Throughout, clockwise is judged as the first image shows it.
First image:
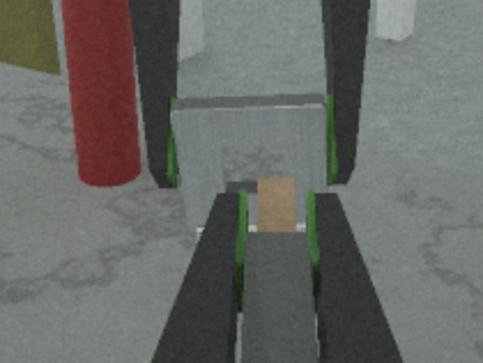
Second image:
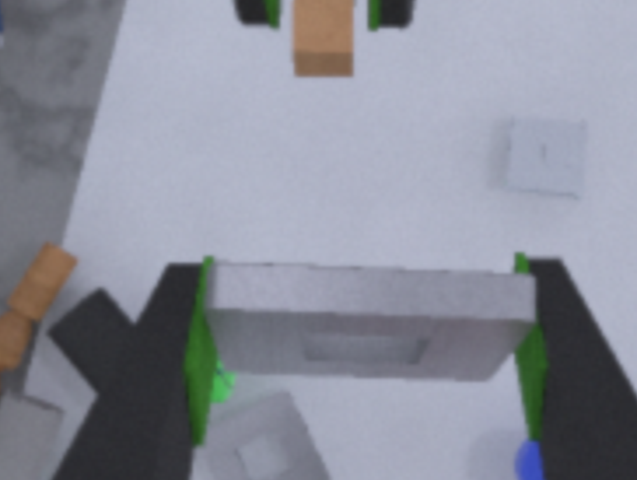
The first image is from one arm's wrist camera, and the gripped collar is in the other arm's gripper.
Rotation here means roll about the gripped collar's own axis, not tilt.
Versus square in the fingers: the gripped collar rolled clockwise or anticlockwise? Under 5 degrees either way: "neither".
neither
